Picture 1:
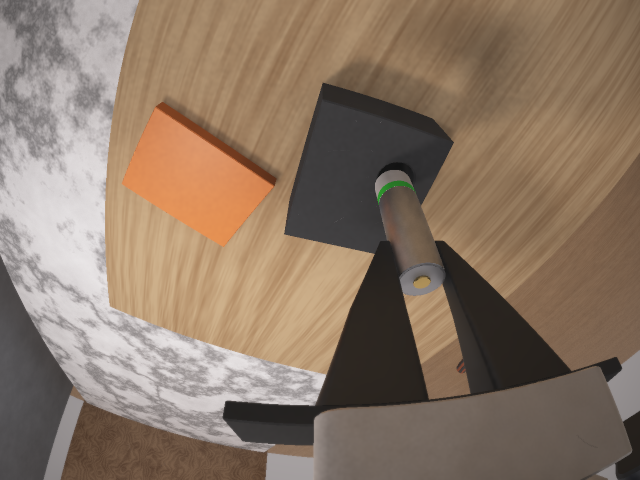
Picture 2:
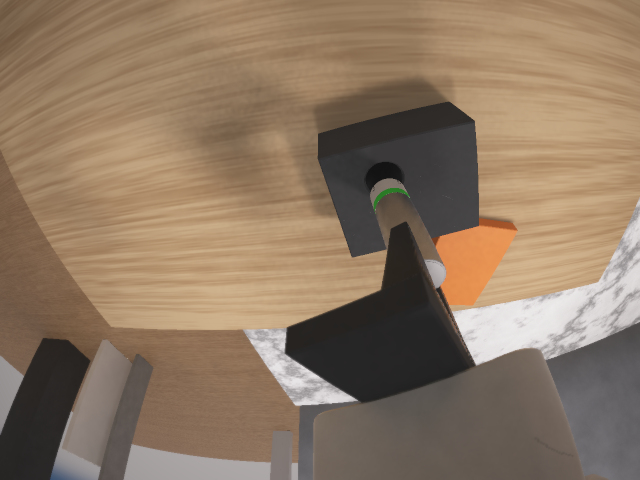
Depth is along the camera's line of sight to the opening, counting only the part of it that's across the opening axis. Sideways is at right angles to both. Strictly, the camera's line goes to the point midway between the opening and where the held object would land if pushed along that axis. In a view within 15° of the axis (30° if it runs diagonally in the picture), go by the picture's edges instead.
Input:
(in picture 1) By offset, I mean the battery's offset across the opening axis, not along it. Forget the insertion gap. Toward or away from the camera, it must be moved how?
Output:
Away from the camera
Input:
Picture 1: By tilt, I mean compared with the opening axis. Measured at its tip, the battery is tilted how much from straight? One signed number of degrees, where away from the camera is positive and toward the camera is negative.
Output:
-3°
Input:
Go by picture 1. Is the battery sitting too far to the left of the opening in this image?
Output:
Yes
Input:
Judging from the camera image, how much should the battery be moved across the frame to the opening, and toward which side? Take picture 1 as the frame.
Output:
3.0 mm toward the right
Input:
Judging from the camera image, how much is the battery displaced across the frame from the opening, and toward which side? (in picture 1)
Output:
3.0 mm toward the left
